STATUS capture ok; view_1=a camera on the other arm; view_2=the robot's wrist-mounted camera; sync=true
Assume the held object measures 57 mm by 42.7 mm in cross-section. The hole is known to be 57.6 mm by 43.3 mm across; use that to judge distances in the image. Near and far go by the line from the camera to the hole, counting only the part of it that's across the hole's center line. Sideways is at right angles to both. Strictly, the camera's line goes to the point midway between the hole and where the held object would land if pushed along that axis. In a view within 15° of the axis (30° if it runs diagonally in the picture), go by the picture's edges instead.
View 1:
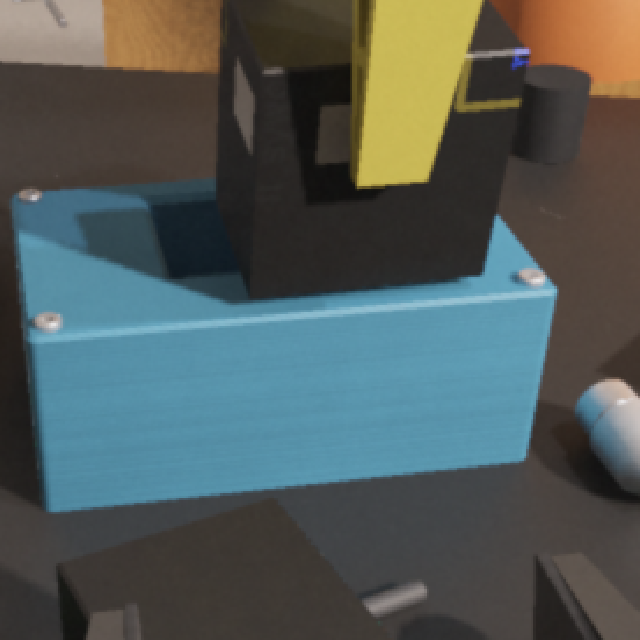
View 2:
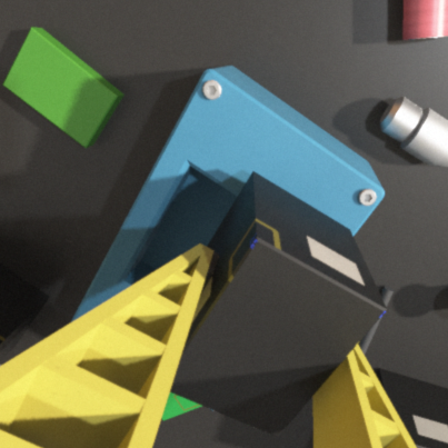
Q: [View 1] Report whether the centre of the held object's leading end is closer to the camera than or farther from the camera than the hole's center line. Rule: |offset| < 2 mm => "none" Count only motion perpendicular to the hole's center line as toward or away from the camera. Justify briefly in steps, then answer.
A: View 1: leading end at (343, 237), hole at (267, 226)
View 2: leading end at (262, 260), hole at (201, 256)
Let g be the gap along the axis, d the offset away from view 1's camera, and s the offset to the right in view 1
s ≈ 19.6 mm
In view 1 it looks -2.4 mm out along the axis: 0.89 g + 0.45 d - 0.01 s = -2.4
In view 2 it looks 21.4 mm across the axis (right is positive): -0.94 d + 0.33 s = 21.4
Solving: g = 5.6 mm, d = -15.9 mm
Answer: closer

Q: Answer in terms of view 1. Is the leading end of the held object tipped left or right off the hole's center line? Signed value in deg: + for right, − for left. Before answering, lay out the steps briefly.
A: Leading end at (343, 237)
10 mm back along its center line: (347, 203)
If it were straight, that would be at (346, 200)
The difference has a component of 1.3 px right
At about 4.14 px/mm, that's 1.3 / 4.14 = 0.3 mm
Its rear end leans asin(0.3 / 10) = 2° that way, so its leading end points left
Answer: -2

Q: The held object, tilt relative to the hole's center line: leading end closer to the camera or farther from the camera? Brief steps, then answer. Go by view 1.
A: If it were straight, the held object would be seen about 63° from end-on
It's seen about 55° from end-on
Its rear end leans 63 - 55 = 8° closer to the camera, so its leading end points farther from the camera
Answer: farther
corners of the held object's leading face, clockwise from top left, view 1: (218, 201), (425, 182), (479, 276), (251, 299)
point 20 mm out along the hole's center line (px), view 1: (269, 154)
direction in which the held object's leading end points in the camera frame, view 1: [0.00, 0.72, 0.69]
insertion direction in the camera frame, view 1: [0.02, 0.81, 0.59]
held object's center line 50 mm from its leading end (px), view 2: (267, 334)
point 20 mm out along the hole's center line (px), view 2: (190, 277)
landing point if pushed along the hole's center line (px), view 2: (263, 255)
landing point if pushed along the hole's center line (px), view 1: (342, 258)
